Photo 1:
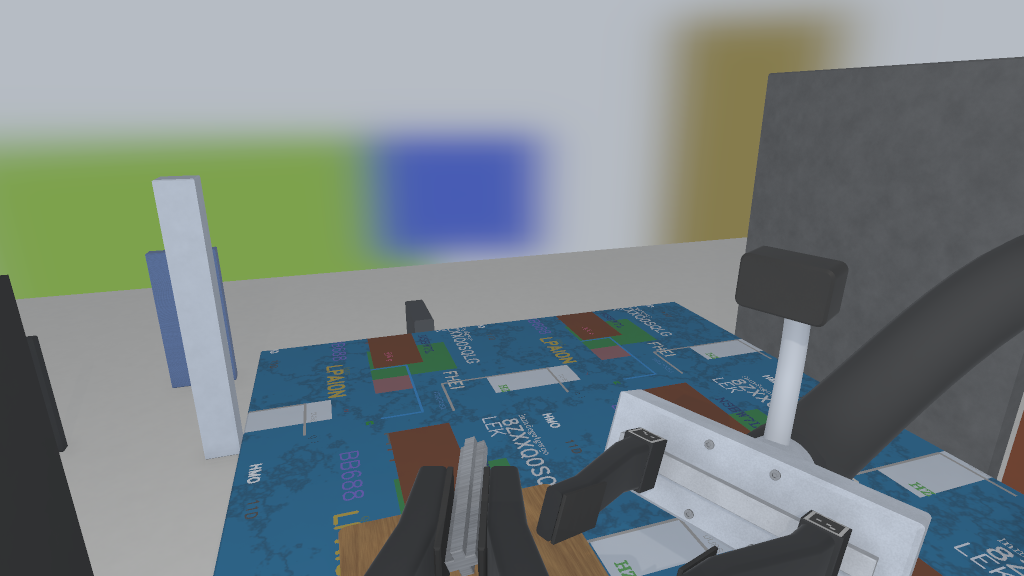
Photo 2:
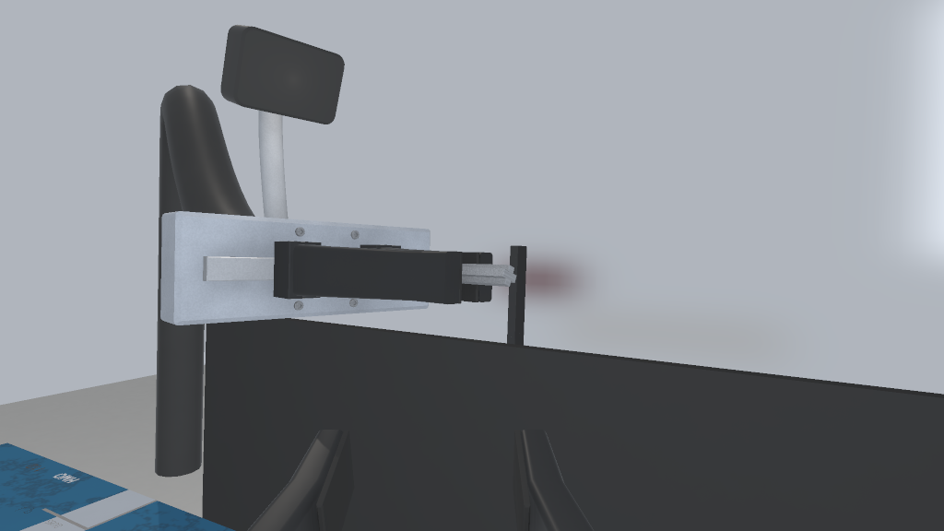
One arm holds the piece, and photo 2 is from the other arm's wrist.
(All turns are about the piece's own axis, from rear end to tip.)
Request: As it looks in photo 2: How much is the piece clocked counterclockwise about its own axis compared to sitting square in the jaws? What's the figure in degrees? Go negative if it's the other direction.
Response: -20

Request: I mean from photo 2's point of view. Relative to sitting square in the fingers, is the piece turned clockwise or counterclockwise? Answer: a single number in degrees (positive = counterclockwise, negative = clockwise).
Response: -20
